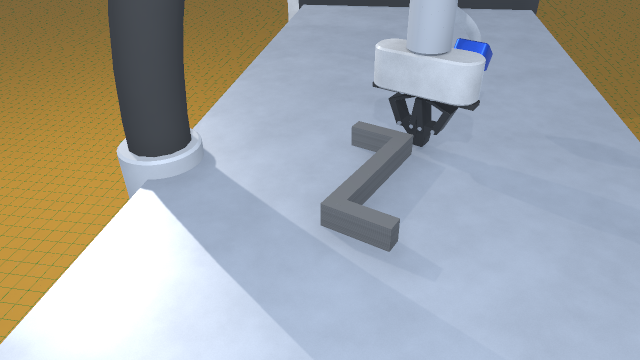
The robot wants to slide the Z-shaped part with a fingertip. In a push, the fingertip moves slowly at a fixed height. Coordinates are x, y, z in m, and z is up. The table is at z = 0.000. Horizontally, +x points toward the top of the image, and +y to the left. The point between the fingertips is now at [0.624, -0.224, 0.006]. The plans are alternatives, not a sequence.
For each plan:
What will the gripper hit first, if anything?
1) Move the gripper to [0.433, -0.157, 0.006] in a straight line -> The Z-shaped part
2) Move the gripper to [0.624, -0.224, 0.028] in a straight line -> Nothing
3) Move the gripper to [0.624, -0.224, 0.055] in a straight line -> Nothing
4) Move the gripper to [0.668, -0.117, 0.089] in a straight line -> Nothing
